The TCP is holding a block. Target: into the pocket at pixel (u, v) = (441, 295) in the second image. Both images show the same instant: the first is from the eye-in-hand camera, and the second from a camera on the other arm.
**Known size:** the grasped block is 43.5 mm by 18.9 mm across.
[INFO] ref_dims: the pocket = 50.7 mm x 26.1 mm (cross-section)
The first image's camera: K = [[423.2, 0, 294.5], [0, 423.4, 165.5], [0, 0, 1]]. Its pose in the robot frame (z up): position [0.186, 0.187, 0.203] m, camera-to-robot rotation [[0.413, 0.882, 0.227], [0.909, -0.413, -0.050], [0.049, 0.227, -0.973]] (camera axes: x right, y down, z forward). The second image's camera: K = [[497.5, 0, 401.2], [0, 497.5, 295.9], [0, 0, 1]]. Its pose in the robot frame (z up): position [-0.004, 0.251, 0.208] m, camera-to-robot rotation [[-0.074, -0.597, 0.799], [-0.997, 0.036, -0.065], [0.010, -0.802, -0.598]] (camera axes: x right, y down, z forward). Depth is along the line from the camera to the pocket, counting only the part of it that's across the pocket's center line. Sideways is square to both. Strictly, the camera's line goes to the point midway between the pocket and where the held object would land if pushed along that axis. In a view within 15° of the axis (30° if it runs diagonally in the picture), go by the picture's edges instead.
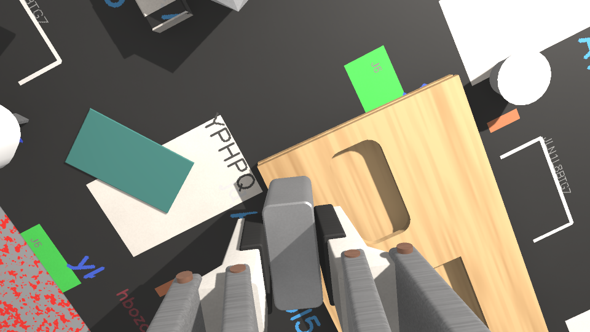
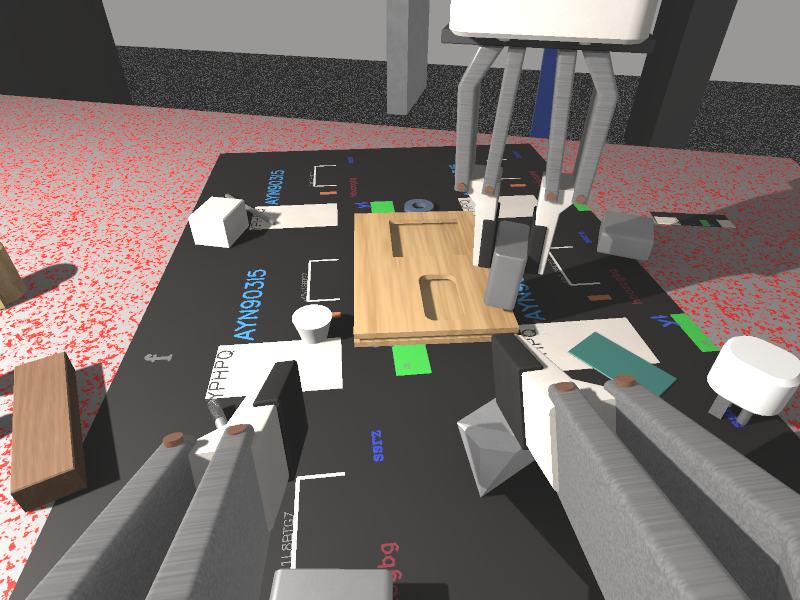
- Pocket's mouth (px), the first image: (370, 193)
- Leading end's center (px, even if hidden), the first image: (294, 222)
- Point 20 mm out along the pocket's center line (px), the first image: (381, 207)
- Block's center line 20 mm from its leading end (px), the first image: (294, 239)
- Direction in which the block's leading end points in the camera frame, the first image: [0.02, -0.23, 0.97]
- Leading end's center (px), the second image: (501, 288)
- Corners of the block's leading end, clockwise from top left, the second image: (490, 268), (516, 273), (512, 310), (484, 304)
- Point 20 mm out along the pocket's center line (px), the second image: (442, 270)
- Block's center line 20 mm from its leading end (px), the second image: (507, 262)
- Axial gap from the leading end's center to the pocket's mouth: 8.7 mm
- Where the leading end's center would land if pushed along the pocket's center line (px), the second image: (499, 299)
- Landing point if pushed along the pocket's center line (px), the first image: (294, 215)
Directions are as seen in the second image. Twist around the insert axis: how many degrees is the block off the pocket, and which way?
18°, clockwise
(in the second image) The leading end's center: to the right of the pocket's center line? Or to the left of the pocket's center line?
Right
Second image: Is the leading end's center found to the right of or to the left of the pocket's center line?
Right
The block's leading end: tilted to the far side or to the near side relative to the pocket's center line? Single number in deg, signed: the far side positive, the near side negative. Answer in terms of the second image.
0
